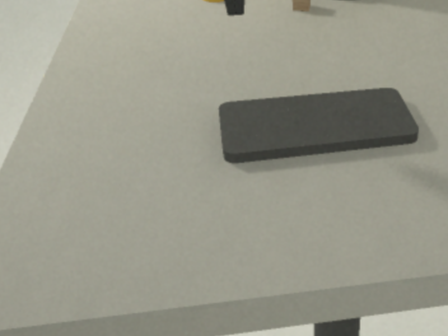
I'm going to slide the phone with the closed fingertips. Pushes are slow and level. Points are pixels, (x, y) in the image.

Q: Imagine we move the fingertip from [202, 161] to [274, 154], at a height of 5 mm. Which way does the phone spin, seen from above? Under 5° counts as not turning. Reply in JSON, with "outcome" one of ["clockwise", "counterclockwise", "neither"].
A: {"outcome": "counterclockwise"}
